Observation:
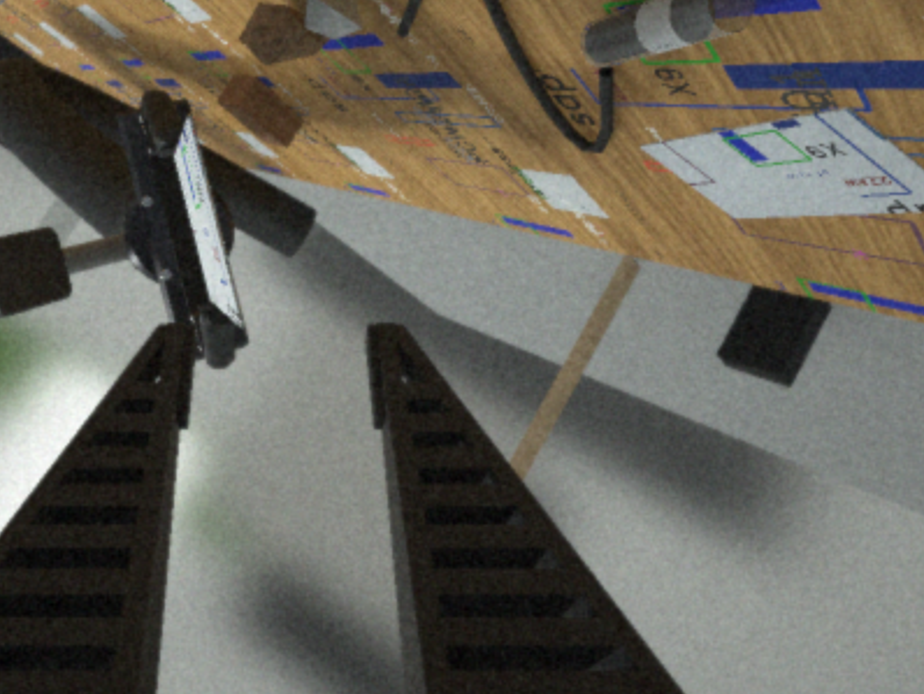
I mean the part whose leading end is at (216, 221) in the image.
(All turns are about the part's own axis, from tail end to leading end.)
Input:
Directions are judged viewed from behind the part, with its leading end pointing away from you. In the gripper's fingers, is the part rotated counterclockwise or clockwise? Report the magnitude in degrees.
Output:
0 degrees
